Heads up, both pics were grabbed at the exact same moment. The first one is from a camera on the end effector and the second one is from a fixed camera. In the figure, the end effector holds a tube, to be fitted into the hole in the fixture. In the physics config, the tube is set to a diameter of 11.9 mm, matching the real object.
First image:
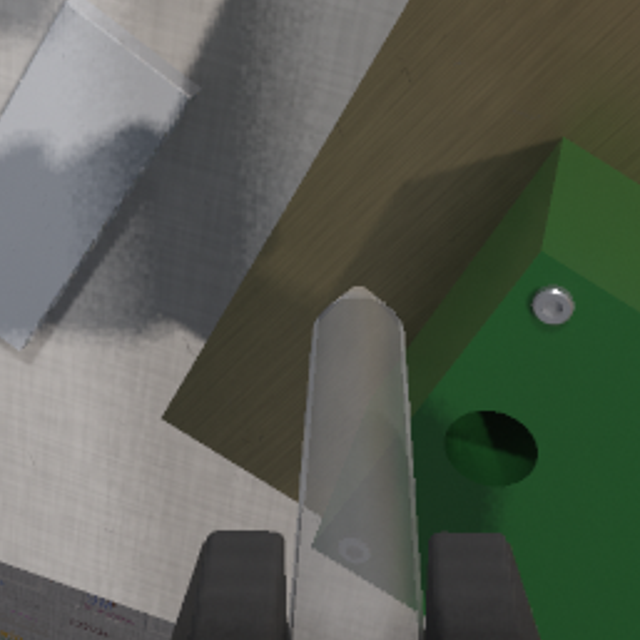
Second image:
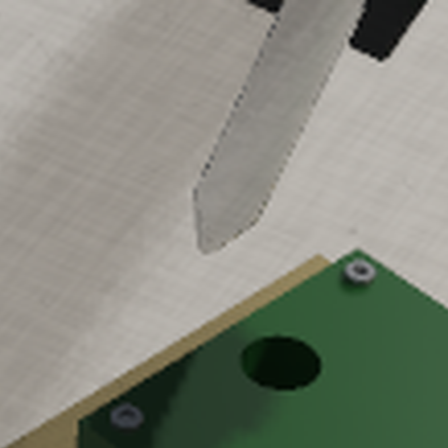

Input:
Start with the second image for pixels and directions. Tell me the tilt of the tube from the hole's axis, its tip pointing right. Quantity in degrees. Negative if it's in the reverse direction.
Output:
-14

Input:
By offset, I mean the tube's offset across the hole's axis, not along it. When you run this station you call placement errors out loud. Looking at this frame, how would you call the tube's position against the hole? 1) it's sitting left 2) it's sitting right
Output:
1

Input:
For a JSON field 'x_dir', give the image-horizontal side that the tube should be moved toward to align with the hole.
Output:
right

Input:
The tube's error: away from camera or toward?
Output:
Away from the camera.

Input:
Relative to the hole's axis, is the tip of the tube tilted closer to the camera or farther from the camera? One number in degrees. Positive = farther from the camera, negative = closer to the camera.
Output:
+2

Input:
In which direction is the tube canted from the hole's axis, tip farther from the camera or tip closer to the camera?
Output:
farther
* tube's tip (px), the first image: (358, 295)
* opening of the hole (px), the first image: (490, 449)
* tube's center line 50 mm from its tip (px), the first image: (356, 561)
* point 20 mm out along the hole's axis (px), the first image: (469, 547)
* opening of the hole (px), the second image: (280, 363)
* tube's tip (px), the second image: (205, 248)
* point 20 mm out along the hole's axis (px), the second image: (296, 270)
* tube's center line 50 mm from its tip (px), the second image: (311, 27)
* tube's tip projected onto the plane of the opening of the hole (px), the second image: (205, 250)
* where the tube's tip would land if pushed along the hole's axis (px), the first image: (359, 293)

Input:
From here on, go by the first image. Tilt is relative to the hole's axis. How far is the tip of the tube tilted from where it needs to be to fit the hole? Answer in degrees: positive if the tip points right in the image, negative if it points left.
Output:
-13°

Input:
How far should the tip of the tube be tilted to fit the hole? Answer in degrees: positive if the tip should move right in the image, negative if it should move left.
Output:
+13°
